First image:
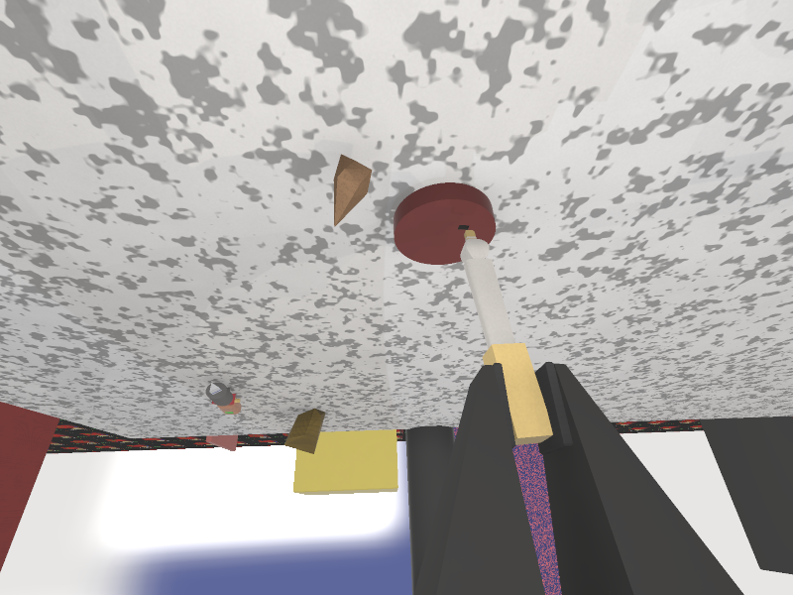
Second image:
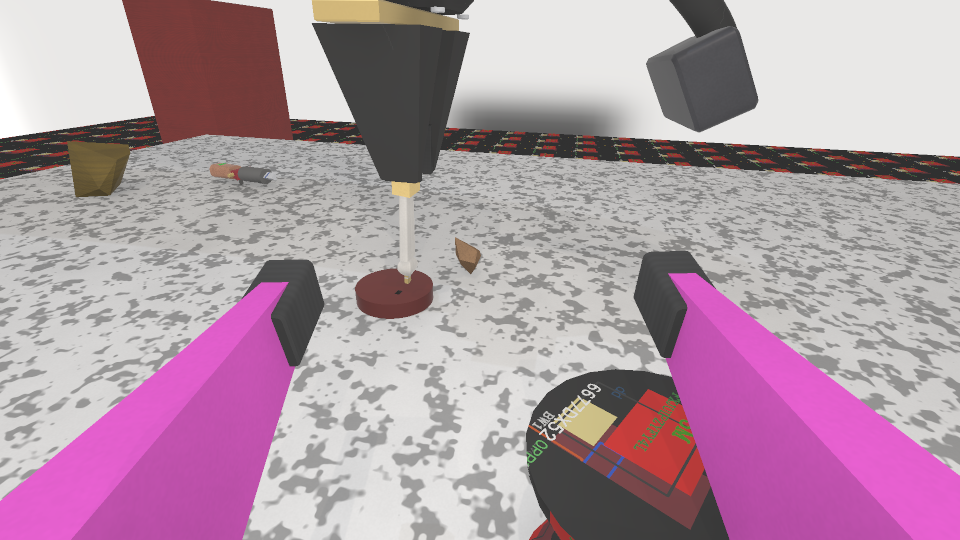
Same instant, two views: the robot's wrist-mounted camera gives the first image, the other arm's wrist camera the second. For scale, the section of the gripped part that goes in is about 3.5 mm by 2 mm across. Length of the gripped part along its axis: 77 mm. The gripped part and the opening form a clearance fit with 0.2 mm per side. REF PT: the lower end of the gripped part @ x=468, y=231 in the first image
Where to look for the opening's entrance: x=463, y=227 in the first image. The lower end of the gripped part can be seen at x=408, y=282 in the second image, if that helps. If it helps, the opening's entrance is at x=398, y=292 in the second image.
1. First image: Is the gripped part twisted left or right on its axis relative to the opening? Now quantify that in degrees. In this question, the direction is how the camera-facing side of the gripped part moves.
Unclear from this view: probably between 9° left and 26° right. A closer look or another angle would help.

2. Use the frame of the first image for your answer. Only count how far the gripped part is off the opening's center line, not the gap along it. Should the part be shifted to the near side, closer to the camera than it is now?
No

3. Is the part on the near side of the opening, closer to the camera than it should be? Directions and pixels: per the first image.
Yes
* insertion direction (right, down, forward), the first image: [-0.04, -0.88, 0.48]

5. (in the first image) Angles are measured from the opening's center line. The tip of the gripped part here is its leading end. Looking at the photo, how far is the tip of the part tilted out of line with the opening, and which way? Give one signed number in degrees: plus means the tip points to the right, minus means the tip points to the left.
-5°

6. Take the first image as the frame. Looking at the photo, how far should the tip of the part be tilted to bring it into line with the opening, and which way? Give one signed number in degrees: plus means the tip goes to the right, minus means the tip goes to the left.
5°
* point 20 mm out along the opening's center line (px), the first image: x=469, y=268
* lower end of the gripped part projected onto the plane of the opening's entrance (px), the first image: x=466, y=217
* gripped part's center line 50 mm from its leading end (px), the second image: x=406, y=191

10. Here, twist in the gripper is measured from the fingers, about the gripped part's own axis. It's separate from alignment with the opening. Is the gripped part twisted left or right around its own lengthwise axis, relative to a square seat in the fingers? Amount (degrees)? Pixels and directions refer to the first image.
Unclear from this view: probably between 11° left and 24° right. A closer look or another angle would help.
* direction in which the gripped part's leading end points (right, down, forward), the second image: [-0.07, 0.85, 0.52]
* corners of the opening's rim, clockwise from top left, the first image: x=459, y=225, x=469, y=225, x=467, y=229, x=457, y=229
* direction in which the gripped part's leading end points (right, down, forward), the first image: [-0.12, -0.84, 0.53]

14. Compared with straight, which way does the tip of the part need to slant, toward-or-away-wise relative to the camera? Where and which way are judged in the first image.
Toward the camera
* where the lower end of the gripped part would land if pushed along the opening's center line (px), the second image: x=408, y=293
